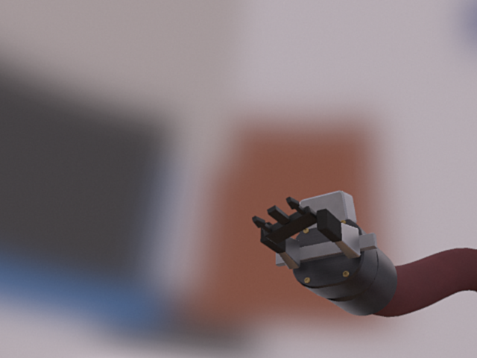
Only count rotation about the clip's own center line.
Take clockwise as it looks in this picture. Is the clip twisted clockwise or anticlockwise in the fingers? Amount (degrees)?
anticlockwise, 16.9°
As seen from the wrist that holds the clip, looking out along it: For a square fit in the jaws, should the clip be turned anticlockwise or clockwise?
anticlockwise
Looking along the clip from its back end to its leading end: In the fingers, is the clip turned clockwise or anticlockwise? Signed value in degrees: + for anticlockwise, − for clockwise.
-16.9
